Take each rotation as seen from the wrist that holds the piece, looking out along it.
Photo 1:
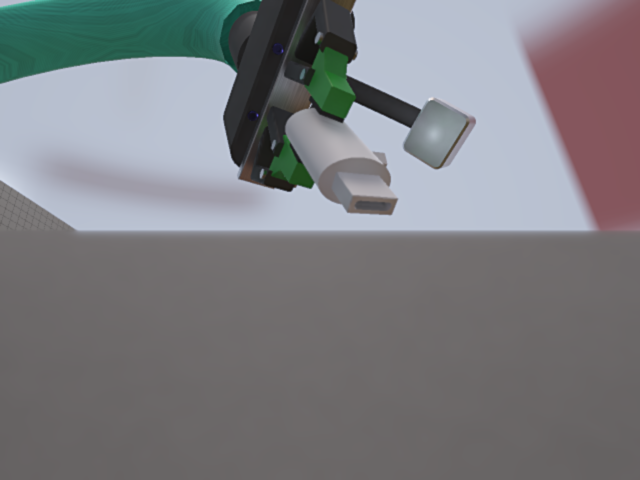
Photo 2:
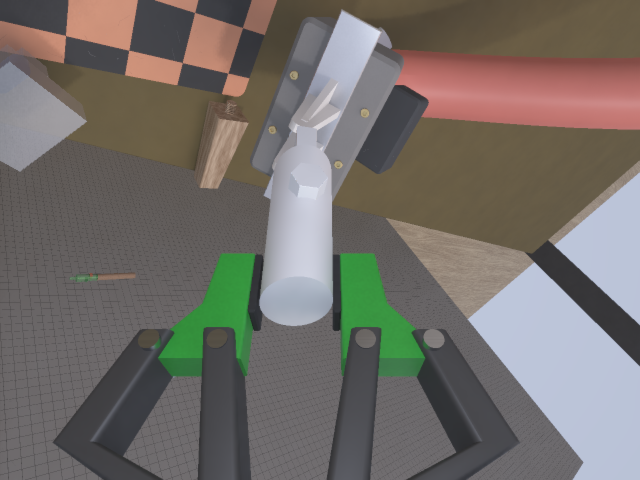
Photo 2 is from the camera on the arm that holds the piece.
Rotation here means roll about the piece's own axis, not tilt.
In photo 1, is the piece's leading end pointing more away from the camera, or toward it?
toward

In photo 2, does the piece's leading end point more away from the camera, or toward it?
away

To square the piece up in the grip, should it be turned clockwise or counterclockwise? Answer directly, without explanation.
counterclockwise
